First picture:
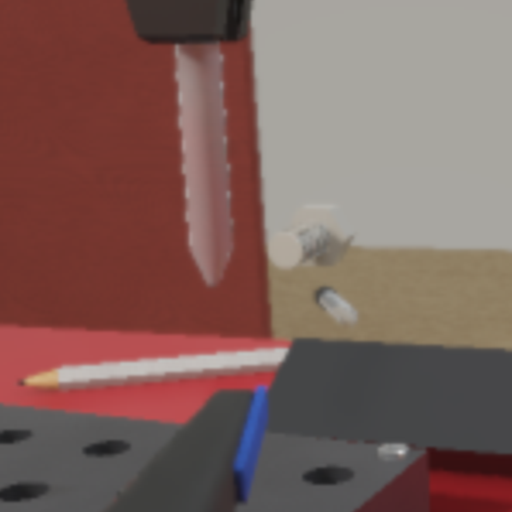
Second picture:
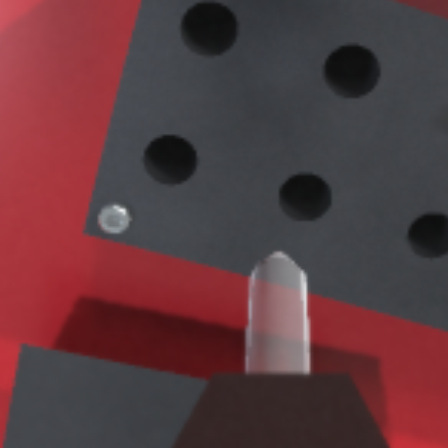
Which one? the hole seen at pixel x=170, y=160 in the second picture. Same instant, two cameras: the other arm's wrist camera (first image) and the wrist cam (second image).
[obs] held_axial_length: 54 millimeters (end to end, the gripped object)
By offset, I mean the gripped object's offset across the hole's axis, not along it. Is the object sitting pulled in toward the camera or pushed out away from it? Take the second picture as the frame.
Pulled in toward the camera, 3 mm.

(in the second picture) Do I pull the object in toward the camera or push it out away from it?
Push it out away from the camera, 3 mm.

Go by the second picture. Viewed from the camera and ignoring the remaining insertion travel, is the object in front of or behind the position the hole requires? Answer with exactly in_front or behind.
in_front

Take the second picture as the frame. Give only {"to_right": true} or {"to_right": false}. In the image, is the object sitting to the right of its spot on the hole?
{"to_right": true}

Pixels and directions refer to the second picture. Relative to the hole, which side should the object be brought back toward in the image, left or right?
Left
